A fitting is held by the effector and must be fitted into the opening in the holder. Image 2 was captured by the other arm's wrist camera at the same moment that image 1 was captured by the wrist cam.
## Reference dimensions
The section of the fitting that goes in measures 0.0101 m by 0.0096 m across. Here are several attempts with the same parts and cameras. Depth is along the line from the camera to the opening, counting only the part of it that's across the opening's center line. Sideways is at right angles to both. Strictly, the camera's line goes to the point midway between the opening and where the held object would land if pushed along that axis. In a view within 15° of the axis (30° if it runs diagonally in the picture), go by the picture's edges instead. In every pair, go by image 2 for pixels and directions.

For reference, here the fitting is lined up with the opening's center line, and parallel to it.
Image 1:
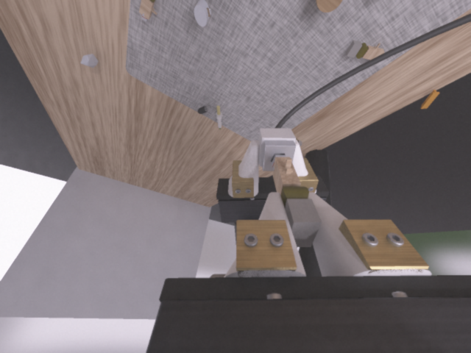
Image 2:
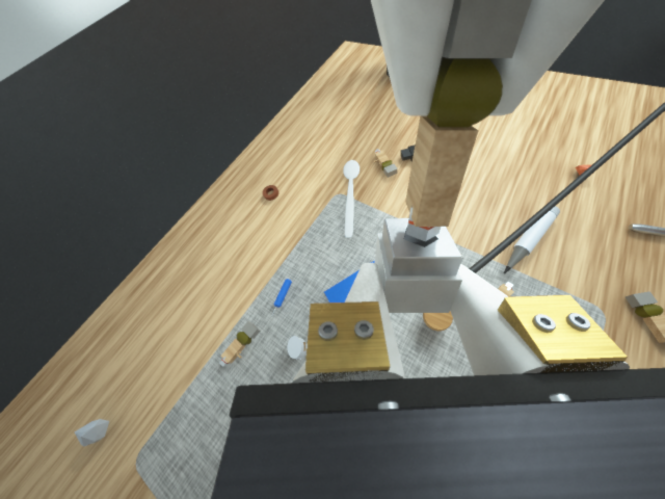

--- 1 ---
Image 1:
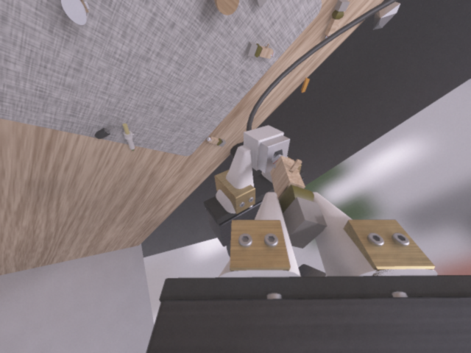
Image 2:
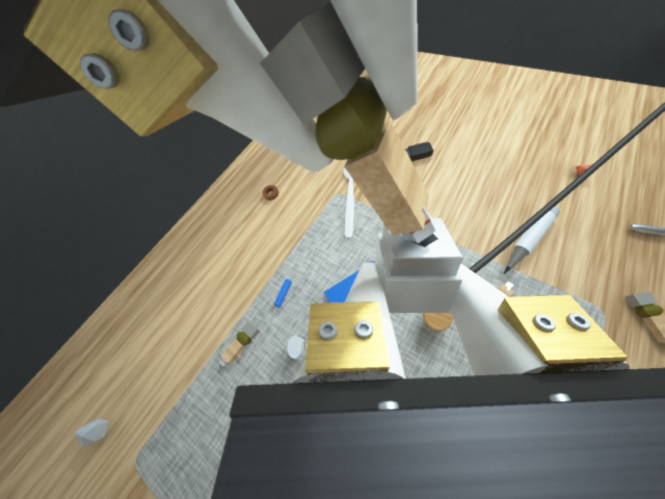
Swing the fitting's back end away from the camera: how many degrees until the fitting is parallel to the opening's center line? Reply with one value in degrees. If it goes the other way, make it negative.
15
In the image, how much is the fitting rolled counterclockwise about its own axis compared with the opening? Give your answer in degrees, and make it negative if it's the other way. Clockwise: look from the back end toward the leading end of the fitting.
-22
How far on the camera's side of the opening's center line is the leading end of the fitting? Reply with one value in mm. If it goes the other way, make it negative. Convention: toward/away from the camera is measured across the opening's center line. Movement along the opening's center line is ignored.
1.5
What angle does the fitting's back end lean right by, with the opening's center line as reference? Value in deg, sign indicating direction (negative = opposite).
-31
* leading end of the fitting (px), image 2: [420, 230]
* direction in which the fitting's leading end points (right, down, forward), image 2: [0.56, 0.63, 0.53]

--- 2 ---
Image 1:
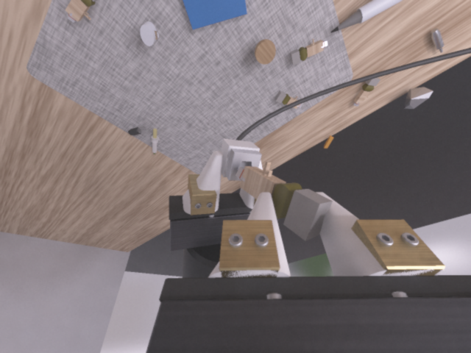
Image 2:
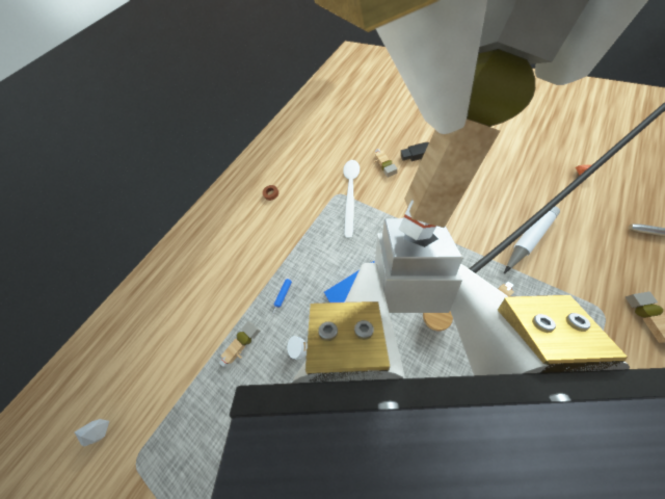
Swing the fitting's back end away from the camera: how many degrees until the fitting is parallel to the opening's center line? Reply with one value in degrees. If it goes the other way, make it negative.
-10
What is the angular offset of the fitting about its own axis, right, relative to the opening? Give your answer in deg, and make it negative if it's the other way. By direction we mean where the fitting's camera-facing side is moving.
-4
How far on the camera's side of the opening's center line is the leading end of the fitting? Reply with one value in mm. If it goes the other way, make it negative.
3.3
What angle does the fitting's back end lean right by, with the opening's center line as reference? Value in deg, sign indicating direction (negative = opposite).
13
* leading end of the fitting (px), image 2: [413, 231]
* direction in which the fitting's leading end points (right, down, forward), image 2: [-0.27, 0.80, 0.53]
